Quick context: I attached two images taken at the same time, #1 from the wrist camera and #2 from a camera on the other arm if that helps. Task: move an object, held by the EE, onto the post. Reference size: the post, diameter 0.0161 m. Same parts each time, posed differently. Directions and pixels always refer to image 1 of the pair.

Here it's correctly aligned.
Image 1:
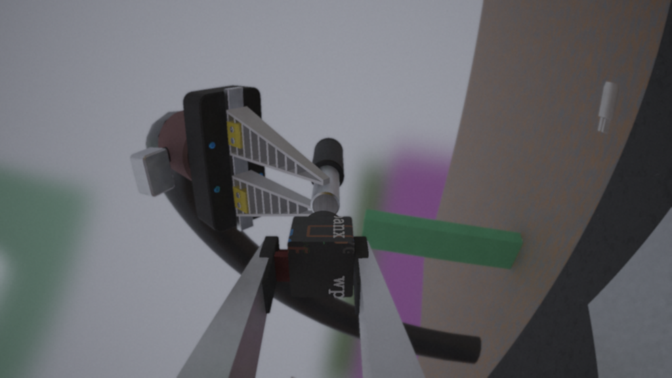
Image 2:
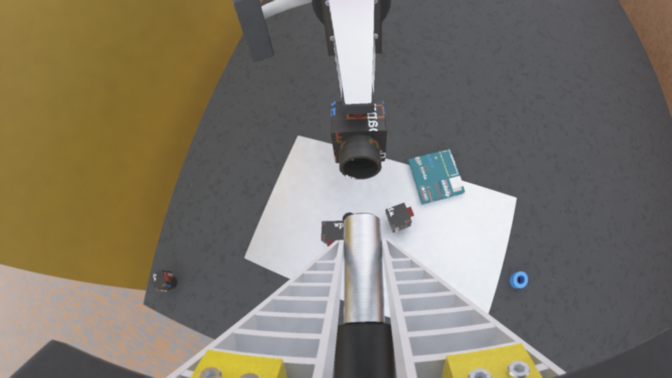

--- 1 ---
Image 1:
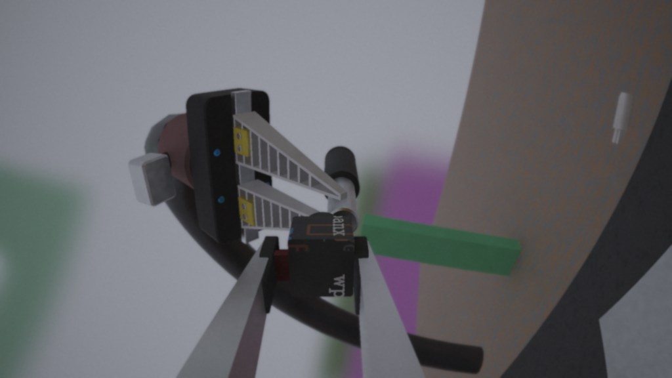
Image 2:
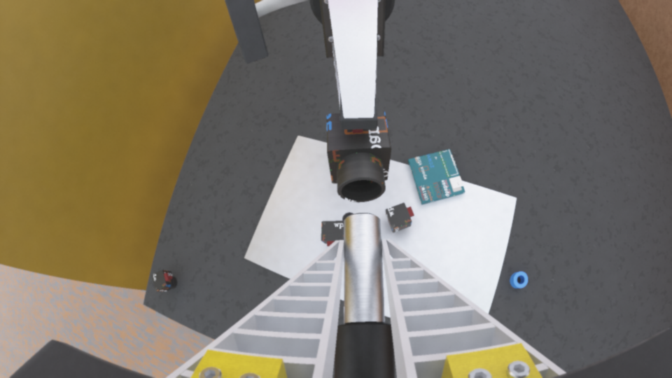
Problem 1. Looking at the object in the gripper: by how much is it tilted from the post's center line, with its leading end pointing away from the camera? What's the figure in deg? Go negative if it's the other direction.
2
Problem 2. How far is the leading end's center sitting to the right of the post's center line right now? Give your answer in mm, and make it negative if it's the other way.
-10
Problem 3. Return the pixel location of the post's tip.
(342,223)
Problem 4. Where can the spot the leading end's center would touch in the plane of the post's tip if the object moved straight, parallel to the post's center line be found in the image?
(323,223)

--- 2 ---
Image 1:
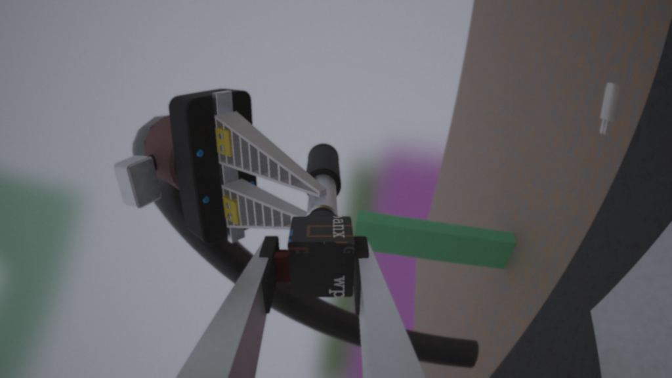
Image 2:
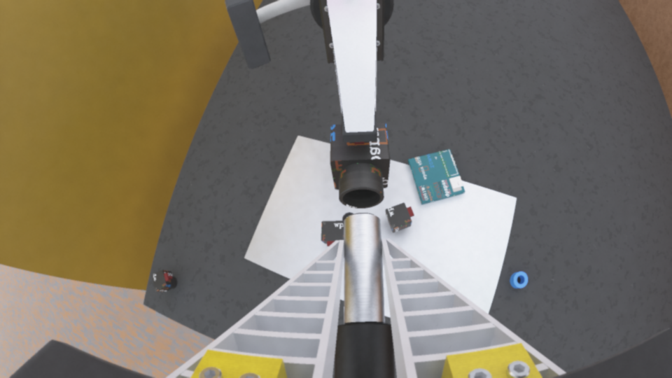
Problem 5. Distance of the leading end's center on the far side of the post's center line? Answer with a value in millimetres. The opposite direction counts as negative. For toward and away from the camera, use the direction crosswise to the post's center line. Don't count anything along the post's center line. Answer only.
0
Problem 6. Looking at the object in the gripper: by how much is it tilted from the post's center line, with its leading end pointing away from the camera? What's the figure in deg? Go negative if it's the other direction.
0
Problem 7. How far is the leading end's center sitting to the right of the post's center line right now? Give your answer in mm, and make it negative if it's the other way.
0
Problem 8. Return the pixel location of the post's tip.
(322,220)
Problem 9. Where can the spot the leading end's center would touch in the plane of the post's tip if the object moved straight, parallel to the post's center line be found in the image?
(322,220)

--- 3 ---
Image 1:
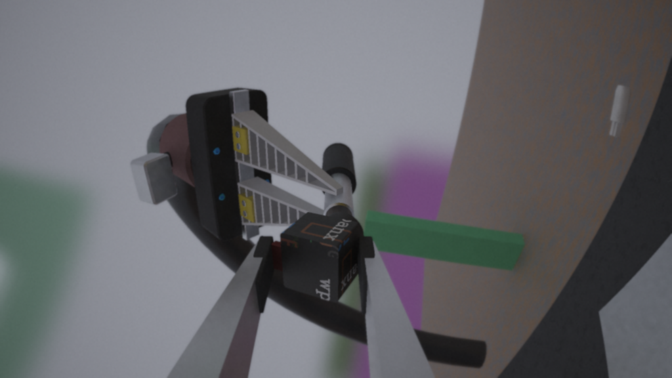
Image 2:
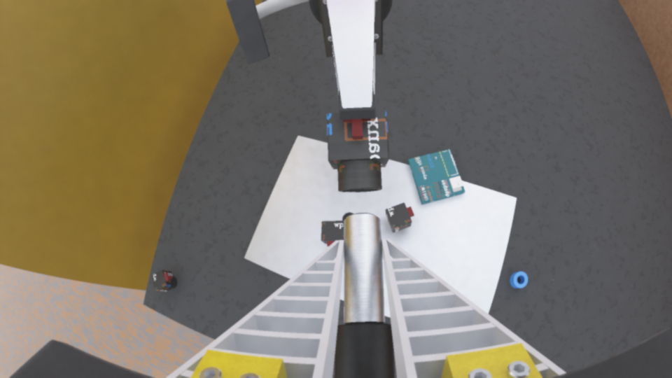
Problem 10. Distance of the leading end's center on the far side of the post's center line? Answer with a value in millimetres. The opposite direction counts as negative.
0
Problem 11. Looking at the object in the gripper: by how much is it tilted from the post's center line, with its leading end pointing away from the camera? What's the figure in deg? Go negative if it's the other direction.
1
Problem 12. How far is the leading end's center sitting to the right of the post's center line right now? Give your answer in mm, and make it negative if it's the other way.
2
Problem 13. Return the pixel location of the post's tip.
(338,217)
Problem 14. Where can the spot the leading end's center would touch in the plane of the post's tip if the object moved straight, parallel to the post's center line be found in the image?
(343,216)

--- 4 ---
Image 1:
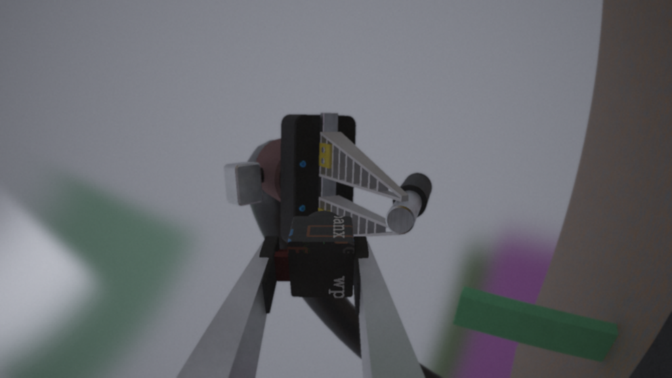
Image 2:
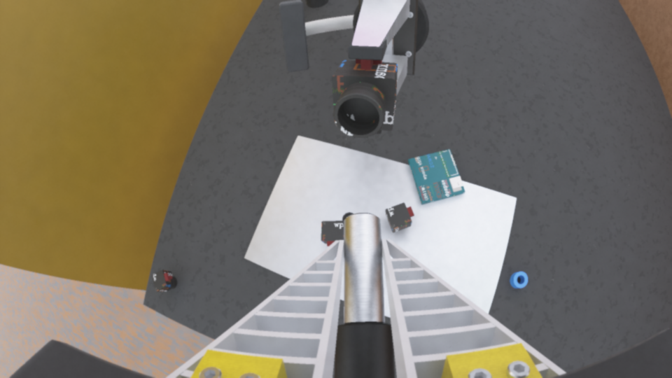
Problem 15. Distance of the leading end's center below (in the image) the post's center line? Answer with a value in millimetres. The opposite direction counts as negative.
-1
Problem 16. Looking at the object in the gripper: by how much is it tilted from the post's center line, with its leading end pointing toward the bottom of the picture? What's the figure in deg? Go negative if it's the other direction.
-12
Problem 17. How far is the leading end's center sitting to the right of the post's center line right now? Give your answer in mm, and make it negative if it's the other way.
-32
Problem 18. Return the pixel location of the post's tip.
(399,220)
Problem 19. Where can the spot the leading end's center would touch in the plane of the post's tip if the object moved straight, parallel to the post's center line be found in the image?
(342,214)

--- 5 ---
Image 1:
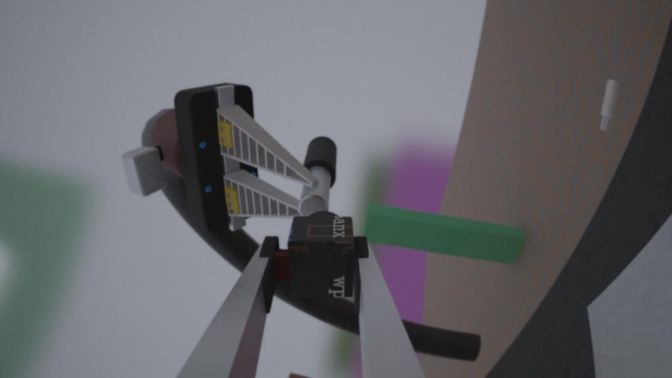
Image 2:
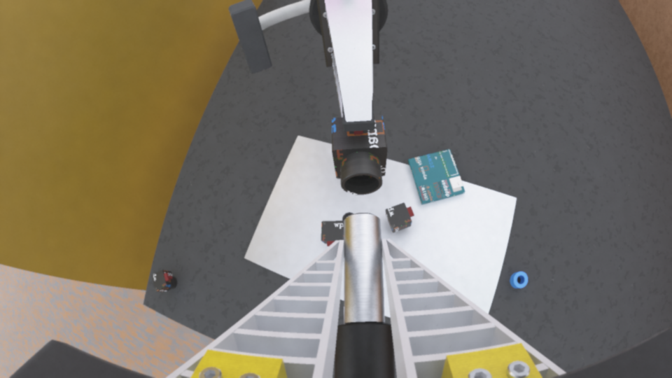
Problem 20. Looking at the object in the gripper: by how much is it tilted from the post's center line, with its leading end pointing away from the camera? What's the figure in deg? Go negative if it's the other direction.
2
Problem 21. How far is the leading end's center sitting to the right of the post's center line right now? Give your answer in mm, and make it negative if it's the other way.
6
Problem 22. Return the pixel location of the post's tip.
(313,209)
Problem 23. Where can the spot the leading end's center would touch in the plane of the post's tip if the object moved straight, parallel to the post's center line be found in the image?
(325,209)
